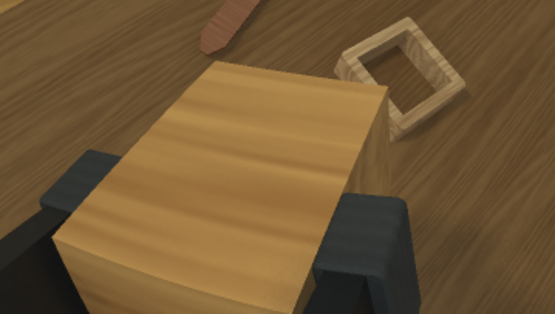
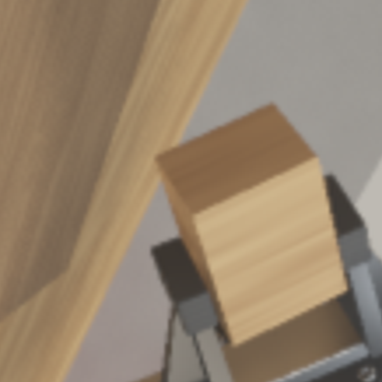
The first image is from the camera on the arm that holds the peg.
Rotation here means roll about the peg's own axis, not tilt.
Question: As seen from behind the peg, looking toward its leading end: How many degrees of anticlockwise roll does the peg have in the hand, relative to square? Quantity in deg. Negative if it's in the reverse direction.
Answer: -4.4

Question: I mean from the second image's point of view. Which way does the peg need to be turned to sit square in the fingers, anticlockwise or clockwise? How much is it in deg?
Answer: Clockwise, 4.4 degrees

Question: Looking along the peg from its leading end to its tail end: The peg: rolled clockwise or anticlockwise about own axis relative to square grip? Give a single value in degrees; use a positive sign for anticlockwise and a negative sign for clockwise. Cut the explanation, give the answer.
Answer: 4.4

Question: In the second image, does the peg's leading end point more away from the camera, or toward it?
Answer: Toward
